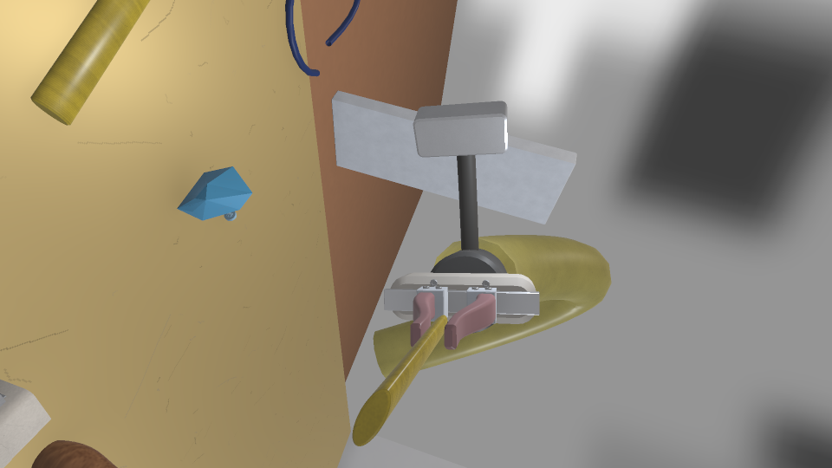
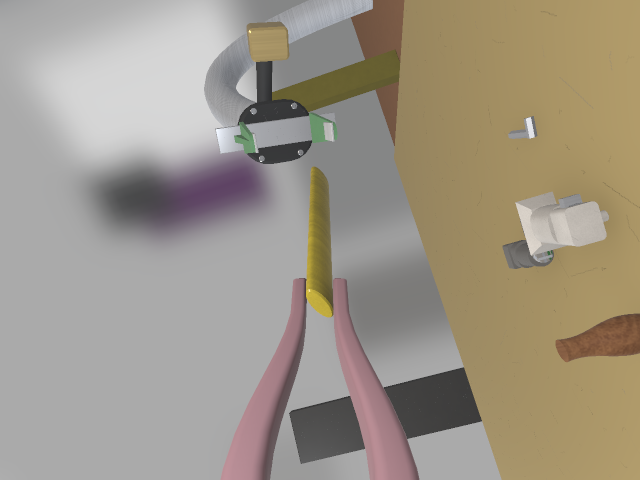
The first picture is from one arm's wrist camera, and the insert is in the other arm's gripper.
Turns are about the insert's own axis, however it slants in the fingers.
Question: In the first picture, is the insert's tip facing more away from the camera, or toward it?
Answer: Toward

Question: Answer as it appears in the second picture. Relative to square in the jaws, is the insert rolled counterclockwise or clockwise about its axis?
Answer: Counterclockwise

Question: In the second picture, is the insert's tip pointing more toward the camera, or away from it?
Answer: Away
